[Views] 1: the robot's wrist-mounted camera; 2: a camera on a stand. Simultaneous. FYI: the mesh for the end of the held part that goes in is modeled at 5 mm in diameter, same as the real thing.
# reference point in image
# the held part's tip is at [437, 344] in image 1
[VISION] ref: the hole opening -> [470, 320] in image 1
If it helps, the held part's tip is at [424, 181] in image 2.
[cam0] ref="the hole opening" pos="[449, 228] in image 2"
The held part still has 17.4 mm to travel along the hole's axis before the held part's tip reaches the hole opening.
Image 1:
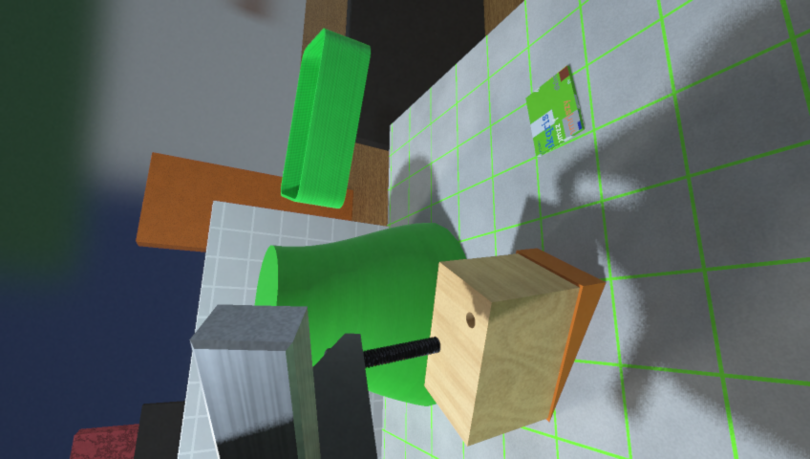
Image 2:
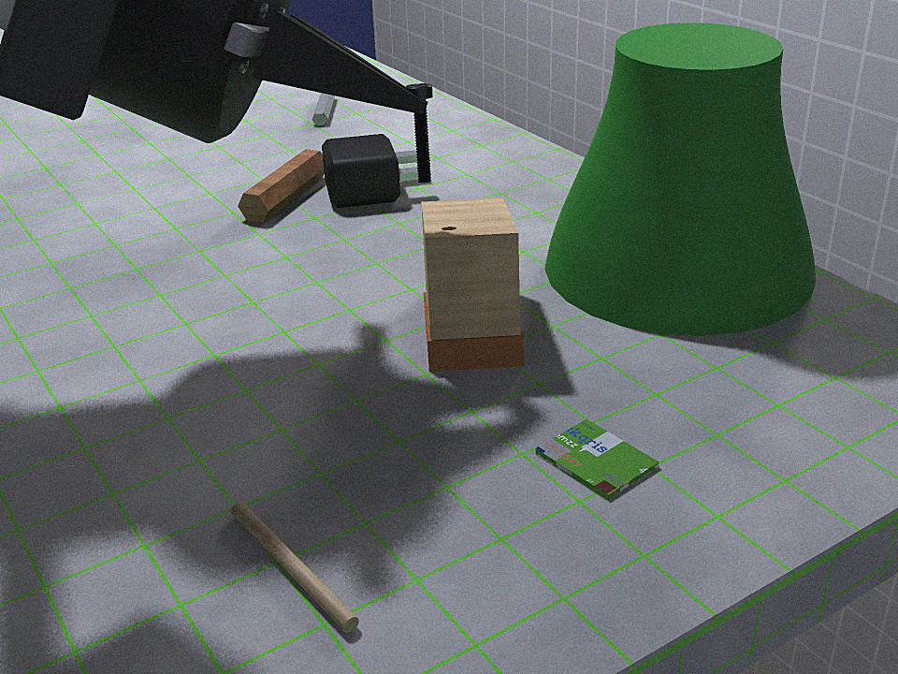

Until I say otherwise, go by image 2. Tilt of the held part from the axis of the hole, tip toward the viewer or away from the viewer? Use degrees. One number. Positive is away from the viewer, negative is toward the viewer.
1
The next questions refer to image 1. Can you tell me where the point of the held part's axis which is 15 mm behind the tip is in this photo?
[392, 353]
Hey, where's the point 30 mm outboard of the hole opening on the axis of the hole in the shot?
[389, 335]
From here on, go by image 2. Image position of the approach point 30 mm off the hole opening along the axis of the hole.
[445, 145]
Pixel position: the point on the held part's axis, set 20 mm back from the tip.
[421, 125]
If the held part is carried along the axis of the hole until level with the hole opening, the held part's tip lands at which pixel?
[427, 229]
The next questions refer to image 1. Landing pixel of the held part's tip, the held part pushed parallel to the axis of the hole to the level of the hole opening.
[484, 334]
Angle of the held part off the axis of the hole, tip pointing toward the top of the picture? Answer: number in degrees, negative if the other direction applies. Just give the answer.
0
